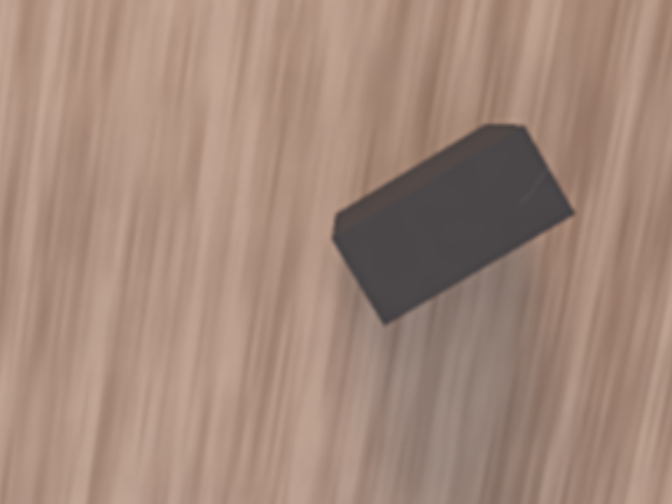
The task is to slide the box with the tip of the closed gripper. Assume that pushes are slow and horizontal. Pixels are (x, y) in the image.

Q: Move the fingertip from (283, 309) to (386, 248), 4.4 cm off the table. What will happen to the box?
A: It slides along with almost no turn.
